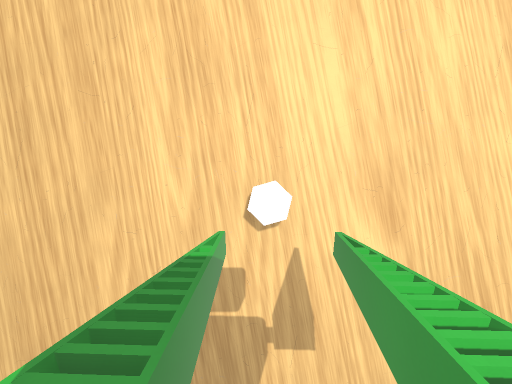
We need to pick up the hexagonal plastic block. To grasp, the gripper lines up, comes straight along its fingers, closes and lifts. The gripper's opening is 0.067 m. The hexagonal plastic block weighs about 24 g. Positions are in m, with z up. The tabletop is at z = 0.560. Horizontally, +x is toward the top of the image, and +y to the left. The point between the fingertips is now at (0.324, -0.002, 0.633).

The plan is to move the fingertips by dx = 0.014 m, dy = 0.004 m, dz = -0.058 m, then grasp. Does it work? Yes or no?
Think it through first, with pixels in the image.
Open fingertips: (232, 212) and (307, 212)
Their height above the table: 0.016 m
Way in: clear.
The fingers overlap it by 0.014 m from their tips.
Width at the pads: 0.035 m
Once gripped, the pads press on it about 5° from head-on.
Weight: about 24 g
Center of mass: (269, 202)
The pads can hold that.
Answer: Yes
